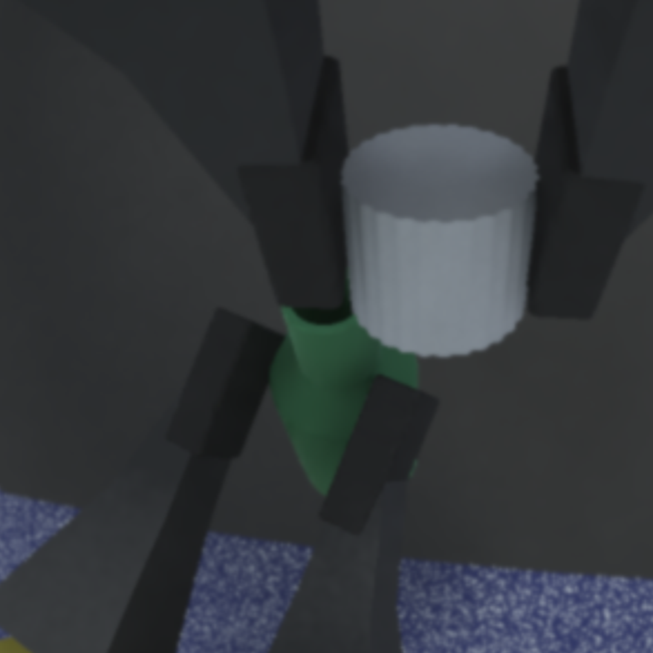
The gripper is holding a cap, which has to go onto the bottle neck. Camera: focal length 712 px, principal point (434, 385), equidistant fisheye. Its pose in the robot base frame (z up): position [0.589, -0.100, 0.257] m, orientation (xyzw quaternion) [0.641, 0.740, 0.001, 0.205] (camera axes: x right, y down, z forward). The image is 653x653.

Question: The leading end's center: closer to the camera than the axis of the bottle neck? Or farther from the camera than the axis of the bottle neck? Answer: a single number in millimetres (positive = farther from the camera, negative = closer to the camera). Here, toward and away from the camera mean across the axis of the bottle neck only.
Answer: -10.9
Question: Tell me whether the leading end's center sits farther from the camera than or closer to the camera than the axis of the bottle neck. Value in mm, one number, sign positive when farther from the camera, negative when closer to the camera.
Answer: -10.9
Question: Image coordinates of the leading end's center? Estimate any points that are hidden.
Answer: (438, 295)
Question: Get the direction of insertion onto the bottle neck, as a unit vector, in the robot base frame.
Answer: [0.69, -0.18, -0.71]
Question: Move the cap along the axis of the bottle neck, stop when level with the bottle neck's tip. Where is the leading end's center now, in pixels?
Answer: (435, 347)
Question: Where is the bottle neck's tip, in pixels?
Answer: (326, 291)
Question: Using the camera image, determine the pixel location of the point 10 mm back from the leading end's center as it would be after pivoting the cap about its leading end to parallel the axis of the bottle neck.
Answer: (440, 247)
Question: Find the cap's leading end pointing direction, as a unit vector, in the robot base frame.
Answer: [0.87, -0.07, -0.49]
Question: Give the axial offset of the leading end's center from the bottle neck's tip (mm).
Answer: 13.3
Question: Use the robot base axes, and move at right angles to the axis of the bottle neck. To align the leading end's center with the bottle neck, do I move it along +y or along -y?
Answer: -y
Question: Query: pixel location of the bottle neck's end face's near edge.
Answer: (328, 333)
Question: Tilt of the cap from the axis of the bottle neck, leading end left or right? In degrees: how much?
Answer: 1° left
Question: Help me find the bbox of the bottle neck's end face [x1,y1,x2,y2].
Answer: [279, 253, 374, 333]
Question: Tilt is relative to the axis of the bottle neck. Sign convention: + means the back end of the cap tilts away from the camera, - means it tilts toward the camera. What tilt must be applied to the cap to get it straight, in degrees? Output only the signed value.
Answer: -17
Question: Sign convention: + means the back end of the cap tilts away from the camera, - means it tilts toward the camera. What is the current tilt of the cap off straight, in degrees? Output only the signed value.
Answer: +17
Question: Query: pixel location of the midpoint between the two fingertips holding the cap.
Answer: (437, 257)
